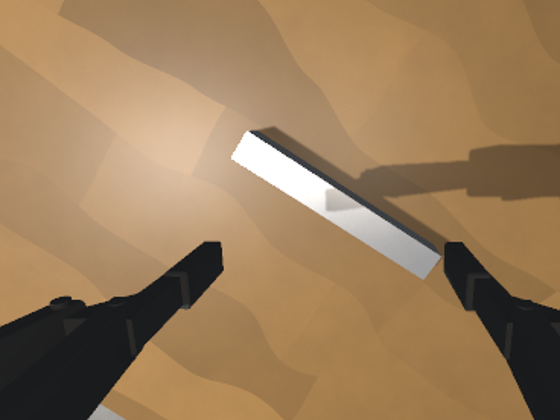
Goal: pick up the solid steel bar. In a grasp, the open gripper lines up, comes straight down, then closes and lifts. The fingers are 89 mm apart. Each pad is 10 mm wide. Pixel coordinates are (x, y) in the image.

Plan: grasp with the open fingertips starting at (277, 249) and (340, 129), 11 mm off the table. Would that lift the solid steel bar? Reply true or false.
true
